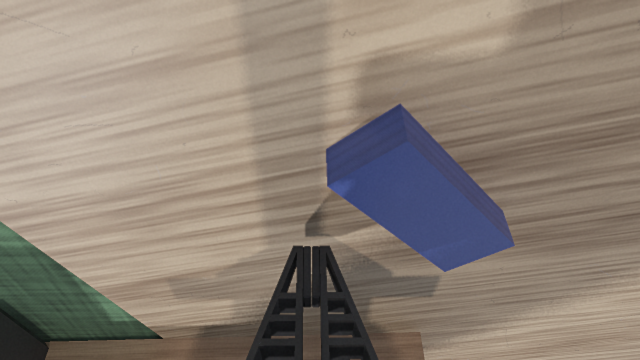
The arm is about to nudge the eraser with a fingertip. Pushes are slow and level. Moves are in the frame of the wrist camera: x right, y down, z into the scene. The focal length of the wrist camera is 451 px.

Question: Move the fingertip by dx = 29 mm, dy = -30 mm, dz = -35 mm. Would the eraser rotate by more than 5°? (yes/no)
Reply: yes

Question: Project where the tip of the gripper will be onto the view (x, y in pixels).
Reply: (436, 143)
